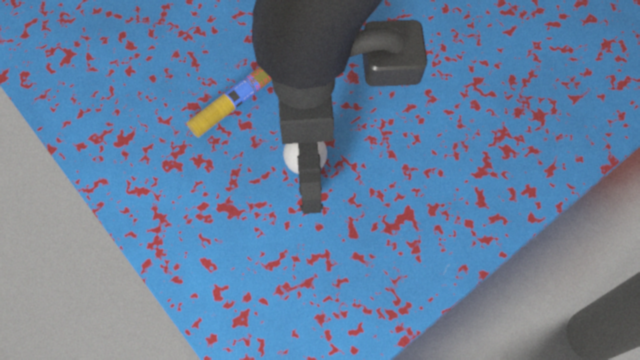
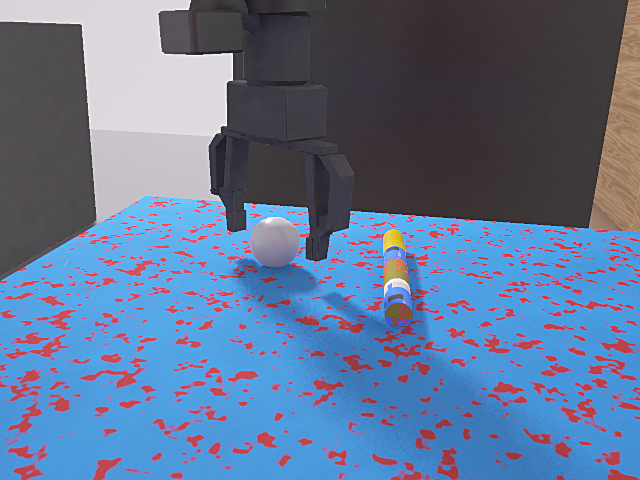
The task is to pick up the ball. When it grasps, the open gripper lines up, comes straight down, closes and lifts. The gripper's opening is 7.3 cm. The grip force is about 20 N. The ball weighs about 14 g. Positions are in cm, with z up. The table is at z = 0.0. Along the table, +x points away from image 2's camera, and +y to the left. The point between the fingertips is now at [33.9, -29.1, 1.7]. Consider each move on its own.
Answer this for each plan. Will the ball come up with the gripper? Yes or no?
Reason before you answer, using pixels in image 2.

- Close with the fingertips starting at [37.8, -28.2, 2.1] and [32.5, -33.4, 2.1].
Open fingertips: [265, 221] and [335, 246]
Their height above the table: 2.1 cm
Way in: clear.
The fingers overlap it by 0.7 cm from their tips.
They only catch its edge, so the first finger pushes it aside.
Answer: No

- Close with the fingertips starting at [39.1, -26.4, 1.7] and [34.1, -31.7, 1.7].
Open fingertips: [243, 221] and [311, 244]
Their height above the table: 1.7 cm
Way in: clear.
The fingers overlap it by 1.3 cm from their tips.
They only catch its edge, so the first finger pushes it aside.
Answer: No

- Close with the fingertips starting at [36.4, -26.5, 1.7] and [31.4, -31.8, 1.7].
Open fingertips: [240, 231] and [311, 256]
Their height above the table: 1.7 cm
Way in: clear.
The fingers overlap it by 1.8 cm from their tips.
Width at the pads: 3.5 cm
Once gripped, the pads press on it head-on.
Weight: about 14 g
Center of mass: [275, 242], 0.2 cm horizontally from the middle of where it's gripped
The pads can hold that.
Answer: Yes
